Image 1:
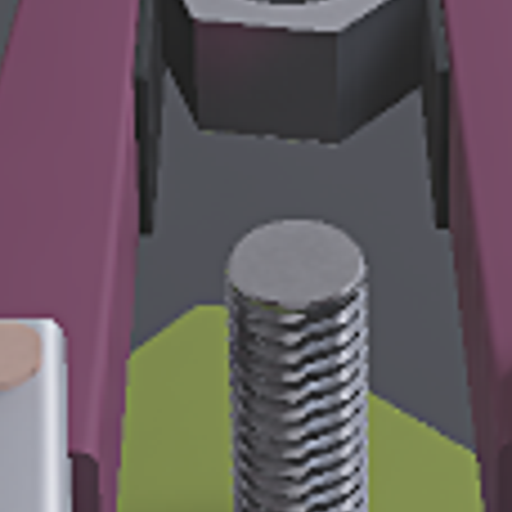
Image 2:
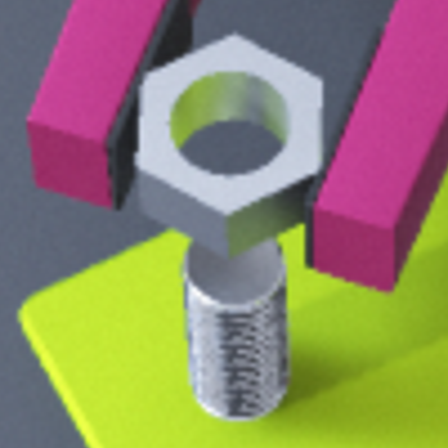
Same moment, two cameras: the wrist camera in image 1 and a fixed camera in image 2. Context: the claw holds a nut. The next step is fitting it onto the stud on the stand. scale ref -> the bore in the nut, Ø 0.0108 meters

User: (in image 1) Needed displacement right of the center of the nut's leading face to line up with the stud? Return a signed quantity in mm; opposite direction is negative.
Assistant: -0.1
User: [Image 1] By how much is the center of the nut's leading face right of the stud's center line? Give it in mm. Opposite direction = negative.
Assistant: 0.1
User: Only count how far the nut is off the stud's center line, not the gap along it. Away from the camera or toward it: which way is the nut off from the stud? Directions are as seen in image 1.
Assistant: toward
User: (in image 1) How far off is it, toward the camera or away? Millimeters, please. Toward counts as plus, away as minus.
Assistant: +0.9 mm
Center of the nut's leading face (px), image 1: (292, 71)
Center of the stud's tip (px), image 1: (295, 260)
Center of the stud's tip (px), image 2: (233, 262)
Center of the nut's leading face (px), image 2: (232, 171)
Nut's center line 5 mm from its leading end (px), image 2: (231, 143)
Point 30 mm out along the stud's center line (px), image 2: (225, 98)
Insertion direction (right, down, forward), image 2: [0.03, 0.51, 0.86]
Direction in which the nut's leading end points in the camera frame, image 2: [0.03, 0.51, 0.86]
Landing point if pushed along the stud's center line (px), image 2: (236, 254)
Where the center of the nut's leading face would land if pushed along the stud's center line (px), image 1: (297, 269)
